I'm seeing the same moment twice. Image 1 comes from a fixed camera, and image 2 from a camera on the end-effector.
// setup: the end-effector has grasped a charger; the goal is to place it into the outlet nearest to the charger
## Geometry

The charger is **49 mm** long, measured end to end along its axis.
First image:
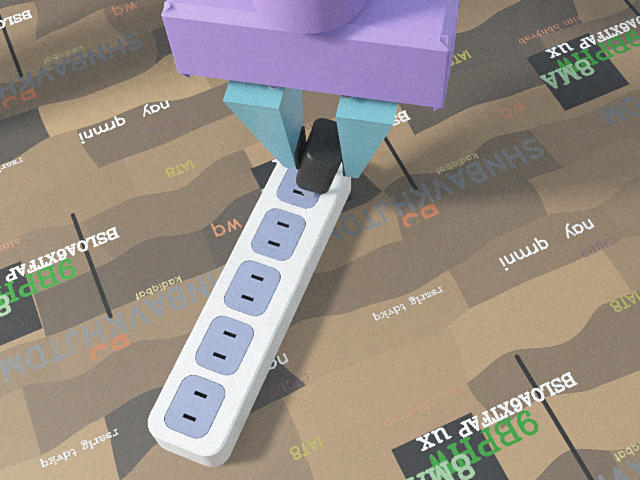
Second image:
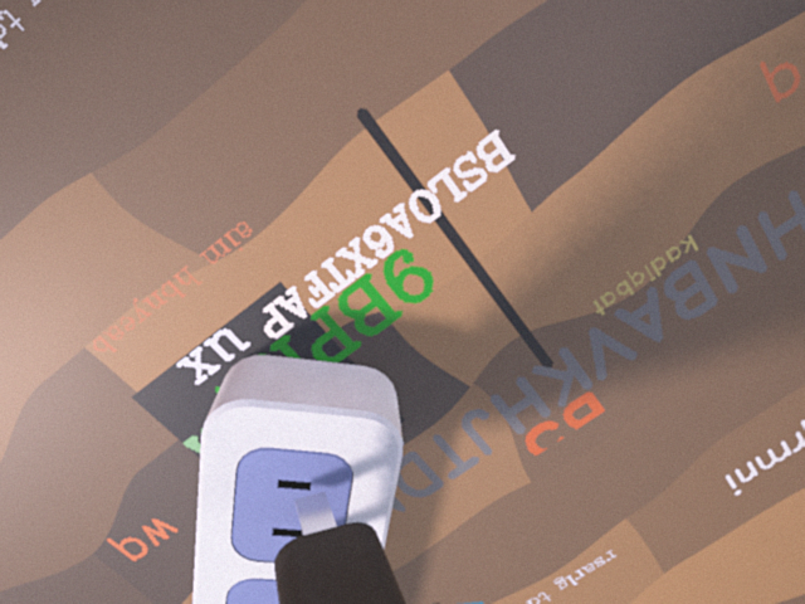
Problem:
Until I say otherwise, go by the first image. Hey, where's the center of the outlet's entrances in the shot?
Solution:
(303, 183)
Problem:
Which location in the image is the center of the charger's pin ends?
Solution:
(310, 184)
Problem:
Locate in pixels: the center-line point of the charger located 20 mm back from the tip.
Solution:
(317, 167)
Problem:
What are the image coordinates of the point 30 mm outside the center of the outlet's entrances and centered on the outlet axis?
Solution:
(299, 153)
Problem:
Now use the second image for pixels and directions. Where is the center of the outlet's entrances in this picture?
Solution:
(291, 509)
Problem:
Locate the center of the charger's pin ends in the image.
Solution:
(312, 520)
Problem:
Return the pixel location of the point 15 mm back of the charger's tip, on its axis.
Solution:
(327, 576)
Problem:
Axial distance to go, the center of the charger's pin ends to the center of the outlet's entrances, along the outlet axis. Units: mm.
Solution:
2 mm
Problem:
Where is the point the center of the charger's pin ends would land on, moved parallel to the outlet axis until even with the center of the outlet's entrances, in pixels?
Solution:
(312, 513)
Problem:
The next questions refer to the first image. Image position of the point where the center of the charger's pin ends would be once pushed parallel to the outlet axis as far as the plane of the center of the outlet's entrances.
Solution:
(310, 186)
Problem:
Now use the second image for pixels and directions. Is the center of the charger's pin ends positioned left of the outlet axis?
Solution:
no
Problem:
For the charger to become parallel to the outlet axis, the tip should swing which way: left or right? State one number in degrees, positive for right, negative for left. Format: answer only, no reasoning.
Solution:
15
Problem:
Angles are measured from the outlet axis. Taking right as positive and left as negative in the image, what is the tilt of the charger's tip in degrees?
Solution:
-15°
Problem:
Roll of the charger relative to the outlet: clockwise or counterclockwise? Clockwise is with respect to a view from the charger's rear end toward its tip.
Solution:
counterclockwise
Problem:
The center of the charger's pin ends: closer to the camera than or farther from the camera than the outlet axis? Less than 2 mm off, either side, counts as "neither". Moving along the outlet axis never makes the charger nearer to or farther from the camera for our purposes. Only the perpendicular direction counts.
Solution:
neither
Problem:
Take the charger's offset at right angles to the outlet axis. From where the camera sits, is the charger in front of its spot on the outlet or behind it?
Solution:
behind
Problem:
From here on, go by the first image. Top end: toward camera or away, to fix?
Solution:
away
